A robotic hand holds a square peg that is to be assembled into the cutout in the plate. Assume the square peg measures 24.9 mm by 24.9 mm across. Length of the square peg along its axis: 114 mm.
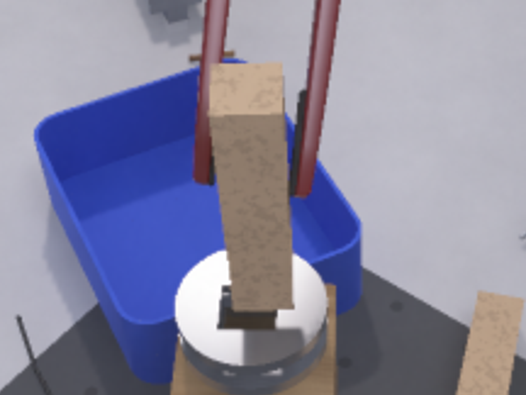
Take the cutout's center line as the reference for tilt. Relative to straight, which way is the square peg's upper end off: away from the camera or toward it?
Its upper end is off toward the camera.

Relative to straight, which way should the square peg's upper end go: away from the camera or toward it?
Its upper end should go away from the camera.

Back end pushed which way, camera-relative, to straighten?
Away from the camera.

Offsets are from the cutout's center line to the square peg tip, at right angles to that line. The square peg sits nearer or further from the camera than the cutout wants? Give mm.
Nearer, 4.8 mm.

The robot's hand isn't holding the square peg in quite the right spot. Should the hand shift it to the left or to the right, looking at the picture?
It should shift it to the left.

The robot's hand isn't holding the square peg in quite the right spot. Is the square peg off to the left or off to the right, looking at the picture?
It's off to the right.
